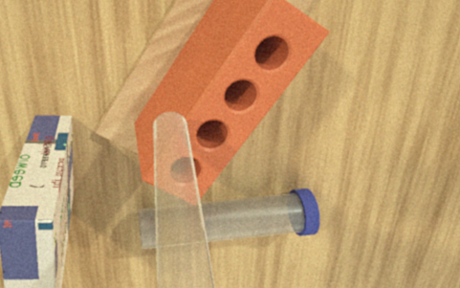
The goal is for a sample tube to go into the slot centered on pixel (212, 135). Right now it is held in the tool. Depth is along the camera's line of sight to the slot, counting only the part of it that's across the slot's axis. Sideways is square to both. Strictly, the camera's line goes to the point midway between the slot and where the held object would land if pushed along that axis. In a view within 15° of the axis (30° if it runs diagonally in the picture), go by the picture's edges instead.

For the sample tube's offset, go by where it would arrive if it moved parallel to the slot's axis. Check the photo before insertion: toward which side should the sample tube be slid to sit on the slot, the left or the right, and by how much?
The right, 13 mm
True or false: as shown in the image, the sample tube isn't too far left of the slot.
False
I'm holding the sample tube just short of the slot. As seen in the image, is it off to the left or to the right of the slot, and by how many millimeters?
To the left, 13 mm
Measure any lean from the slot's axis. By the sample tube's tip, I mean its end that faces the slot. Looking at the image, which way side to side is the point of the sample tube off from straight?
Right
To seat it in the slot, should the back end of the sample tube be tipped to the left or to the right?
right
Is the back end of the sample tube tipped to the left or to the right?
left
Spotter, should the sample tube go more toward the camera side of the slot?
No
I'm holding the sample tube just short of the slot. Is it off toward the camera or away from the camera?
It's off toward the camera.
